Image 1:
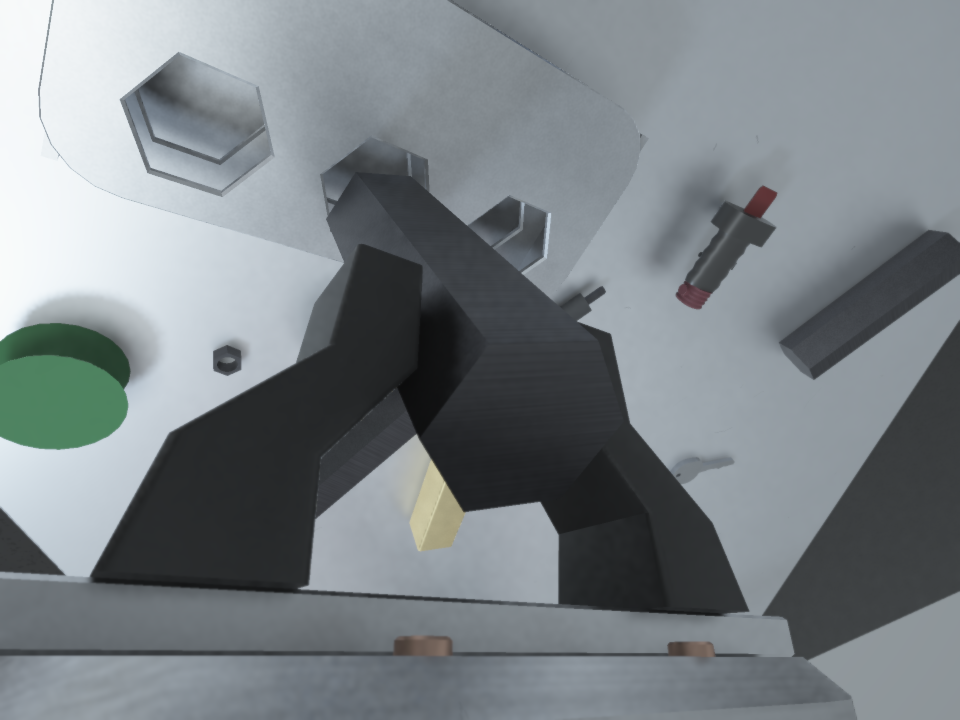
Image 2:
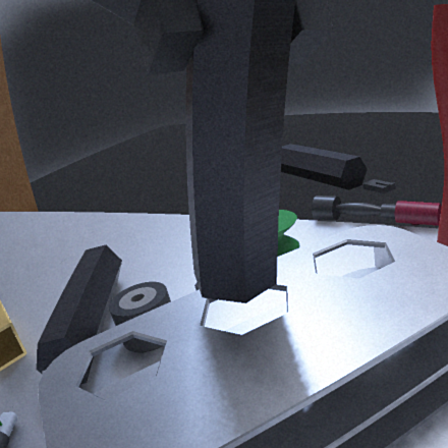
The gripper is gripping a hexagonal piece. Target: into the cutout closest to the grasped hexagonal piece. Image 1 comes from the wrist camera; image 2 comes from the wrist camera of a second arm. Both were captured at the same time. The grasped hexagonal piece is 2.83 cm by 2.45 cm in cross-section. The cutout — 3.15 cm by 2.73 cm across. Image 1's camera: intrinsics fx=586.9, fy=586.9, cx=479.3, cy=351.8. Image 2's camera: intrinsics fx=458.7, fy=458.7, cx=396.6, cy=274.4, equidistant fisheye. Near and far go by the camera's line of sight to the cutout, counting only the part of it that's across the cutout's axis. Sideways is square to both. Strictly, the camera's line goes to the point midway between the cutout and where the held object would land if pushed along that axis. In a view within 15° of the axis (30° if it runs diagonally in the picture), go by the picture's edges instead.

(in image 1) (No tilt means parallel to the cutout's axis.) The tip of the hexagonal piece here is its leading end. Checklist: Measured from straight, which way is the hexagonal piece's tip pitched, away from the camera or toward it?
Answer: The tip is pitched 11.4° away from the camera.
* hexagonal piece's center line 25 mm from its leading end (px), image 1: [401, 250]
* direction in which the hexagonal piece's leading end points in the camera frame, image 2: [-0.15, 0.83, 0.53]
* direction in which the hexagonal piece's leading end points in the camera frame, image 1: [-0.33, -0.45, 0.83]
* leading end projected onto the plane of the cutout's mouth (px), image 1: [373, 207]
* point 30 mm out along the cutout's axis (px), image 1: [406, 250]
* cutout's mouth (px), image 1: [378, 195]
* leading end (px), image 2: [234, 278]
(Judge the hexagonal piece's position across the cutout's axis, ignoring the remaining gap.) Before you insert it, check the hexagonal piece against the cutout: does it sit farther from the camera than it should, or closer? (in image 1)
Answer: Farther
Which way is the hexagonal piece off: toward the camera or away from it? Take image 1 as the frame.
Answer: Away from the camera, 2 mm.
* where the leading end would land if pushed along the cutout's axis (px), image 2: [240, 301]
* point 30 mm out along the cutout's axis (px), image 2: [225, 219]
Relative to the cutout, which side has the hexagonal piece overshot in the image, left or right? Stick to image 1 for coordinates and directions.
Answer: Left
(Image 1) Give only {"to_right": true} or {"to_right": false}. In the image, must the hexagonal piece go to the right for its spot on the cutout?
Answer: {"to_right": true}
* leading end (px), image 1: [380, 221]
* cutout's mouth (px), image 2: [244, 304]
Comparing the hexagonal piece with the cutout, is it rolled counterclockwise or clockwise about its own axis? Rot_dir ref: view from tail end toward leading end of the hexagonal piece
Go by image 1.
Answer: counterclockwise
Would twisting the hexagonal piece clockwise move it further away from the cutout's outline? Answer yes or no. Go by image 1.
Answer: No
